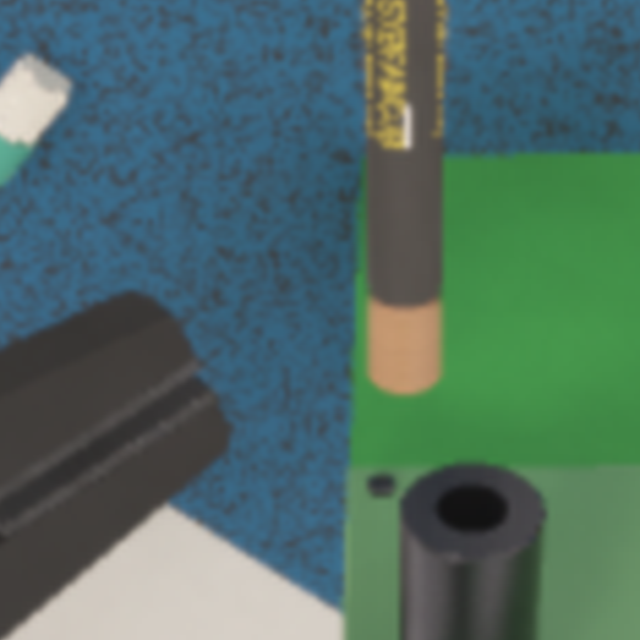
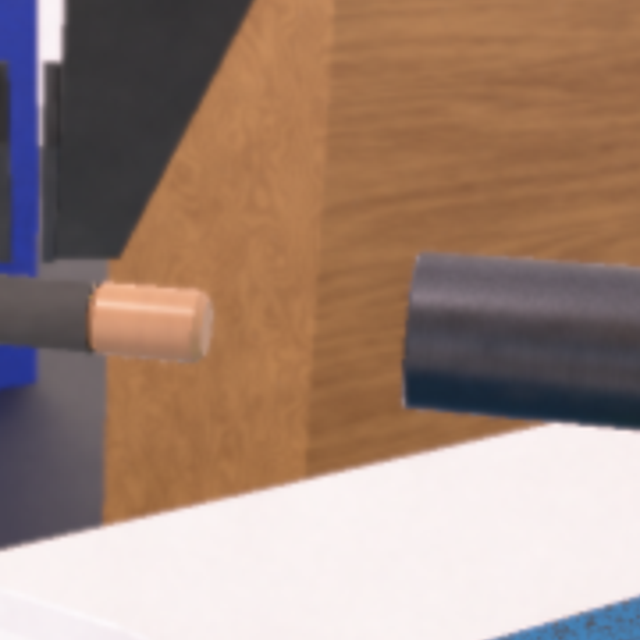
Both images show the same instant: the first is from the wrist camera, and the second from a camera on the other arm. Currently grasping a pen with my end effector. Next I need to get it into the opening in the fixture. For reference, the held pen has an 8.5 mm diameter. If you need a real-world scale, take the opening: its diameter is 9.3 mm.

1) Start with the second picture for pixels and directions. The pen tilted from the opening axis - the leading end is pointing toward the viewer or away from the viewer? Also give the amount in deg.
0 deg
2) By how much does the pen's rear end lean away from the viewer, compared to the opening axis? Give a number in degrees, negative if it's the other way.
0
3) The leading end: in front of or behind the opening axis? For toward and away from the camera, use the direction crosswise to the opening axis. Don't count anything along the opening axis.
in front
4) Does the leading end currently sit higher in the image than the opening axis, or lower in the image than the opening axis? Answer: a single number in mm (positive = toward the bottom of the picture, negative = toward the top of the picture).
1.9
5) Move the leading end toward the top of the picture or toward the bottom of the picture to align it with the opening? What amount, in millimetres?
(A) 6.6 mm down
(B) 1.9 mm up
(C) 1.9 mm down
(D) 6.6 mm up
B
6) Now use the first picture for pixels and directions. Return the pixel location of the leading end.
(404, 376)
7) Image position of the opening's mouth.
(472, 508)
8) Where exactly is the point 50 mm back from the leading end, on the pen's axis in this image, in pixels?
(404, 12)
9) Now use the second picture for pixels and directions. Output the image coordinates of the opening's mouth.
(411, 329)
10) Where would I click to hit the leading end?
(206, 327)
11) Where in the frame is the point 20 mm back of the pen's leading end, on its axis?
(43, 313)
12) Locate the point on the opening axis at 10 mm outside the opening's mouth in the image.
(325, 322)
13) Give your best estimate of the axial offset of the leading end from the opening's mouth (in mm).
22.7 mm
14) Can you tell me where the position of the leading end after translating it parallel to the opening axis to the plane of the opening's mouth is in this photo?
(404, 345)
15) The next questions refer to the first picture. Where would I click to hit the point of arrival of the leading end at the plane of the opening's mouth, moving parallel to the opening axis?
(404, 511)
